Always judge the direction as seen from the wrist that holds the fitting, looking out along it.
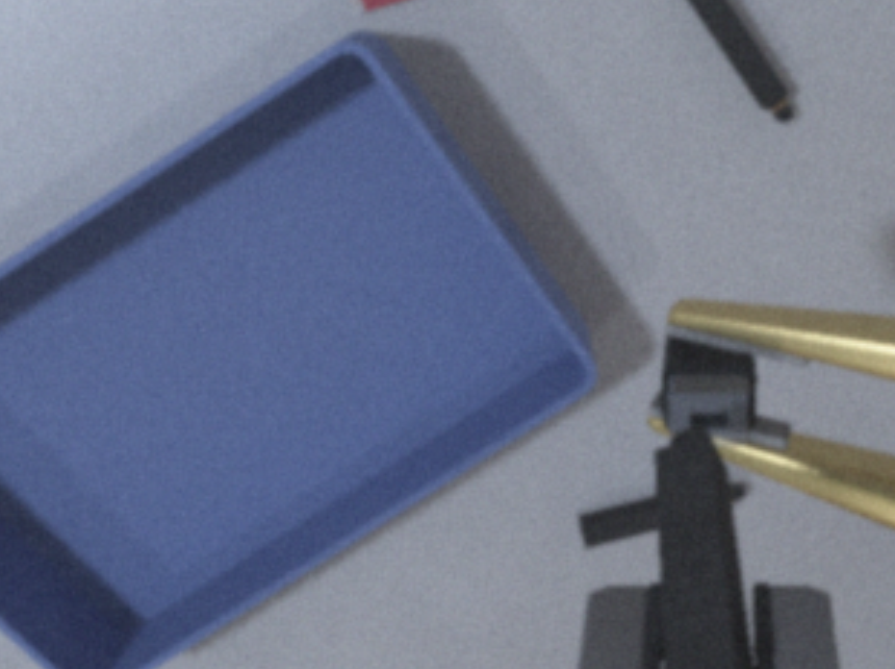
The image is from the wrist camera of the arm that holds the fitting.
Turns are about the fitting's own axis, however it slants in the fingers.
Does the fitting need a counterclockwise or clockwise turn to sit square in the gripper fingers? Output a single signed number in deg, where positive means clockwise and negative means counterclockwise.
21.6

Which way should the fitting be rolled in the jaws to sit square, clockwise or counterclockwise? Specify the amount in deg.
Clockwise, 21.6 deg
